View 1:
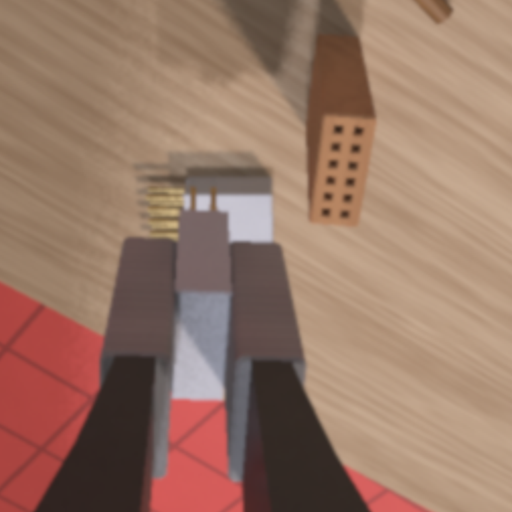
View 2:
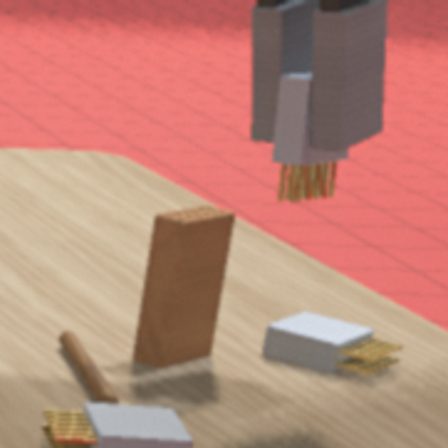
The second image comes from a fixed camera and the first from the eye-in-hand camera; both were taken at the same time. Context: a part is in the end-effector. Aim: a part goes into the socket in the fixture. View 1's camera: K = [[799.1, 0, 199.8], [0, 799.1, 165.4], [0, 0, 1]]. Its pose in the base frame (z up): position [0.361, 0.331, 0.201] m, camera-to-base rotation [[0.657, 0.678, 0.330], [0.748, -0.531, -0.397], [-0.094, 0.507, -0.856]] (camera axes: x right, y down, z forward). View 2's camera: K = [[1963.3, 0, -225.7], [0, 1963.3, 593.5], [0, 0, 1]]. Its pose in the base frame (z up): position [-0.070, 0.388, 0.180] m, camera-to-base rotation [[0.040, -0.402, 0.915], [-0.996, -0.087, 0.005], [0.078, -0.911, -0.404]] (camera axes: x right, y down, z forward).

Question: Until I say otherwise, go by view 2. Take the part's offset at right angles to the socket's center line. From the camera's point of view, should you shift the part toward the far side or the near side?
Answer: The far side
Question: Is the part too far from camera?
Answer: No
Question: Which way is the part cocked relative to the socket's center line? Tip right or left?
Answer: Right
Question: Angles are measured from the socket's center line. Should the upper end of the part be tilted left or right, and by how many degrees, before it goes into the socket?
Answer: Right, 4 degrees
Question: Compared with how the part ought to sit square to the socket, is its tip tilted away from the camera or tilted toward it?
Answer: Toward it
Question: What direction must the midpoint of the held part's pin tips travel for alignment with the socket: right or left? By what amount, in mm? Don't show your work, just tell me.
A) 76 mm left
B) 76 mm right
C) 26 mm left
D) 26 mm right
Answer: C
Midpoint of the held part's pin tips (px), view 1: (201, 230)
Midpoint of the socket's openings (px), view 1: (341, 173)
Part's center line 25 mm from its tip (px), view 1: (200, 327)
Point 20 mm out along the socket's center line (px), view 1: (348, 238)
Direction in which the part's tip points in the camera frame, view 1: [0.01, -0.53, 0.85]
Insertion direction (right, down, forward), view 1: [0.09, -0.51, 0.86]
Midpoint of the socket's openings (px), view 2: (195, 213)
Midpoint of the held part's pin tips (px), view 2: (305, 199)
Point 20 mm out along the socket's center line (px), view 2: (209, 133)
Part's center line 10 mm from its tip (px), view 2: (310, 157)
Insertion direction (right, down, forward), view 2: [-0.08, 0.91, 0.40]
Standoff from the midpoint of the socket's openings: 8 mm
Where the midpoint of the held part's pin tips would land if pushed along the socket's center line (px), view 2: (299, 230)
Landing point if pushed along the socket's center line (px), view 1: (205, 206)
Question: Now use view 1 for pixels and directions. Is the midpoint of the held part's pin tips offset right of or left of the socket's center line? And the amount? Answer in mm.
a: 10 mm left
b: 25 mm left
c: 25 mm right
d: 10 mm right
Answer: b
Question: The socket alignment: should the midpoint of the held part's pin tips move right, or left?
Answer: Right
